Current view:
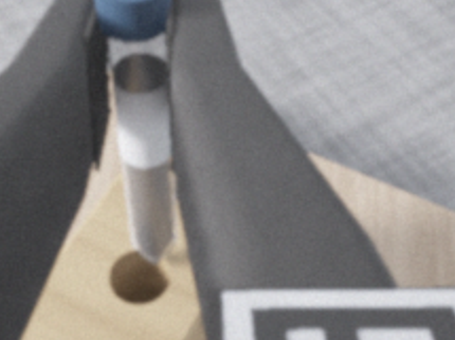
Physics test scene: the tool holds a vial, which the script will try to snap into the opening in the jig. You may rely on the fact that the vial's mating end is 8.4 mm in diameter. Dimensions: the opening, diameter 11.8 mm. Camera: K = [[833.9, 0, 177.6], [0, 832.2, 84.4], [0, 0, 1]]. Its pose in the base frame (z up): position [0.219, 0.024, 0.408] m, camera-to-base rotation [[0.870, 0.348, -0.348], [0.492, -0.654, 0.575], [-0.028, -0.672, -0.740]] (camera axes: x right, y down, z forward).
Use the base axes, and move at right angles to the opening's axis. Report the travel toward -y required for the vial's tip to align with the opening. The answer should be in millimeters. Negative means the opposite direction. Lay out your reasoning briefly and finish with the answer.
Move to the right ≈ -3.5 mm, along [0.81, 0.59, 0.00]
Move further from the camera ≈ -2.7 mm, along [-0.59, 0.81, 0.00]
y: -3.5 × 0.59 + -2.7 × 0.81 = -4.3 mm
Final answer: 4.3

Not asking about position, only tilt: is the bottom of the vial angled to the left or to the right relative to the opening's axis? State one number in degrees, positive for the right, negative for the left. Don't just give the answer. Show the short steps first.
Bottom at x=156, y=258
50 mm back along its center line: x=140, y=77
If it were straight, that would be at x=140, y=80
The difference has a component of 0.6 px to the right
At about 6.91 px/mm, that's 0.6 / 6.91 = 0.1 mm
Its top leans asin(0.1 / 50) = 0° that way
Final answer: 0

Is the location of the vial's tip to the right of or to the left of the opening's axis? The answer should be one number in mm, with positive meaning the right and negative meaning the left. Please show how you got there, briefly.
Bottom at x=156, y=258, opening at x=139, y=276
Gap along the axis ≈ 1.0 mm
Pushed straight in, it lands at x=156, y=261
Its miss has a component of 18.4 px to the right
Scale that way ≈ 5.31 px/mm
Offset = 18.4 / 5.31 = 3.5 mm
Final answer: 3.5

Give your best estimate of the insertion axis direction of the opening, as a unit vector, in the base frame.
[0.00, 0.00, -1.00]

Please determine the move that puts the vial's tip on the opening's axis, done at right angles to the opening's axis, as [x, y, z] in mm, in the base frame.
[-1.2, -4.3, 0.0]

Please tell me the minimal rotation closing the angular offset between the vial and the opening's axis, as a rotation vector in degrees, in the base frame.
[1, 0, 0]

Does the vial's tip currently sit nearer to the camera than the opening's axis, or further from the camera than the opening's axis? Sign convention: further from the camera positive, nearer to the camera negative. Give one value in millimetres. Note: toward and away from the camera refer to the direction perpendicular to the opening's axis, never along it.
2.7

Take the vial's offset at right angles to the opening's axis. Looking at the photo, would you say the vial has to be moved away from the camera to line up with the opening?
No
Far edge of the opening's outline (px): x=137, y=249
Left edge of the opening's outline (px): x=108, y=280
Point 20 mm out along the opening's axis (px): x=132, y=217
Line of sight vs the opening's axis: 30°
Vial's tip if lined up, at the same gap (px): x=139, y=273
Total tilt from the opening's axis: 1°
